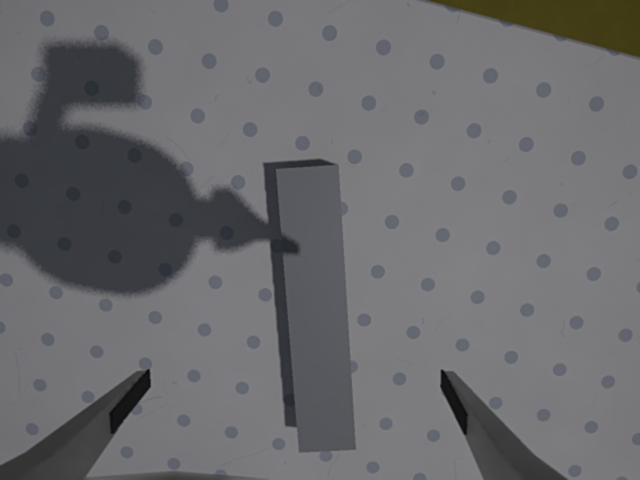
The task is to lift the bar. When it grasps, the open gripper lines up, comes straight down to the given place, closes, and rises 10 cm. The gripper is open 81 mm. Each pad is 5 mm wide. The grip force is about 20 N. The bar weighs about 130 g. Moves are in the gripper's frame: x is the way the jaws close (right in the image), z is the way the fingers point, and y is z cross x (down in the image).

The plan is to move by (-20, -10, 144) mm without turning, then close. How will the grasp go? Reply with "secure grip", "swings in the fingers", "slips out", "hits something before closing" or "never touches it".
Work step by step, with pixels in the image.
Open fingertips: (206, 250) and (349, 250)
Their height above the table: 14 mm
Way in: clear.
The fingers overlap it by 13 mm from their tips.
Width at the pads: 34 mm
Once gripped, the pads press on it about 15° from head-on.
Weight: about 130 g
Center of mass: (318, 308), 35 mm horizontally from the middle of where it's gripped
The pads can hold that.
Answer: secure grip

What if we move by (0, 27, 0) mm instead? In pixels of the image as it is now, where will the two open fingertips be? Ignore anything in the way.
(156, 466) and (437, 467)

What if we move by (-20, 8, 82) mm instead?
(173, 315) and (353, 315)
